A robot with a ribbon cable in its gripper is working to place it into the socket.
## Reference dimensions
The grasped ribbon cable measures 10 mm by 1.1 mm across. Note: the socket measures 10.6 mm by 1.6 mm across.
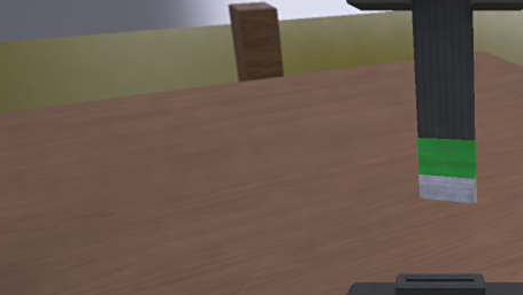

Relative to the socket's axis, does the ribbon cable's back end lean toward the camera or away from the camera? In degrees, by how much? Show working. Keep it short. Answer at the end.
Tip at (447, 199)
30 mm back along its center line: (441, 3)
If it were straight, that would be at (448, 3)
The difference has a component of 0.0 px toward the camera
At about 0.53 px/mm, that's 0.0 / 0.53 = 0.0 mm
Its back end leans asin(0.0 / 30) = 0° that way
=> 0°

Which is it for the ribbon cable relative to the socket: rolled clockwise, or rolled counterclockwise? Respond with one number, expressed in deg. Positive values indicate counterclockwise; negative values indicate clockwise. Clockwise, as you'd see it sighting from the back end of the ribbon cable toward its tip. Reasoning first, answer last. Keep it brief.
Across its tip, its midline runs from (421, 197) to (475, 202)
Matched to the socket, that would run from (417, 200) to (478, 198)
So it's rolled about 30° clockwise
=> -30

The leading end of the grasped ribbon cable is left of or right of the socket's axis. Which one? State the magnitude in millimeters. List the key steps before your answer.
Tip at (447, 199), socket at (440, 279)
Gap along the axis ≈ 11.2 mm
Pushed straight in, it lands at (447, 264)
Its miss has a component of 7.3 px right
Scale that way ≈ 6.11 px/mm
Offset = 7.3 / 6.11 = 1.2 mm
=> Right, 1.2 mm

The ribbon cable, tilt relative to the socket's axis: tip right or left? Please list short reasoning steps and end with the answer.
Tip at (447, 199)
30 mm back along its center line: (441, 3)
If it were straight, that would be at (448, 3)
The difference has a component of 7.3 px left
At about 6.77 px/mm, that's 7.3 / 6.77 = 1.1 mm
Its back end leans asin(1.1 / 30) = 2° that way, so its tip points right
=> Right

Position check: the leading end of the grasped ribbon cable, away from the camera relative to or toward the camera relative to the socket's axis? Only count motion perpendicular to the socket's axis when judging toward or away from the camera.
Away

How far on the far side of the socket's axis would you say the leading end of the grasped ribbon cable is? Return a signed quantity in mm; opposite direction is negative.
6.5
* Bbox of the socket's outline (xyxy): [406, 277, 473, 280]
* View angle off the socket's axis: 68°
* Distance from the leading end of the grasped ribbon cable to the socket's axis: 6.6 mm
